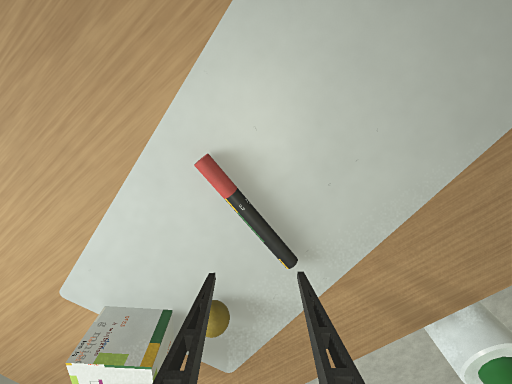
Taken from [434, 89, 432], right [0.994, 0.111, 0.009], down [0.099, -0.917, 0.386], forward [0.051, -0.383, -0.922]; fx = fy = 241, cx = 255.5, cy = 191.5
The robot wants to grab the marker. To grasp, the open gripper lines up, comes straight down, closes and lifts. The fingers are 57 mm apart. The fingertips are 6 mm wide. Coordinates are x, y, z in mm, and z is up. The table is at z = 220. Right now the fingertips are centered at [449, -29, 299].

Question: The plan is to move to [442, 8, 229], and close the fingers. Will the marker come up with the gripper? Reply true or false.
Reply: false

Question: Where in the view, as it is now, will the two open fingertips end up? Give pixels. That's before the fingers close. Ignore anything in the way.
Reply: [221, 188] and [284, 187]

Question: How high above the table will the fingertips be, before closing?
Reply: 9 mm

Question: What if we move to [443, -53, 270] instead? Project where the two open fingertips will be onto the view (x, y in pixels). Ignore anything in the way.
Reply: [212, 273] and [280, 272]

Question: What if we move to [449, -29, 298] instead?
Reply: [215, 275] and [296, 273]

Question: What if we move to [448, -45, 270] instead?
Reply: [218, 265] and [286, 264]

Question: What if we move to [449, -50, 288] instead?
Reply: [216, 286] and [289, 285]

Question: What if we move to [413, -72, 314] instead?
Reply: [159, 335] and [240, 334]

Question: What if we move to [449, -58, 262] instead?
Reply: [220, 271] and [284, 270]

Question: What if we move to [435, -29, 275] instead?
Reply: [202, 252] and [274, 251]

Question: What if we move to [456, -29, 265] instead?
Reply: [230, 247] and [298, 246]
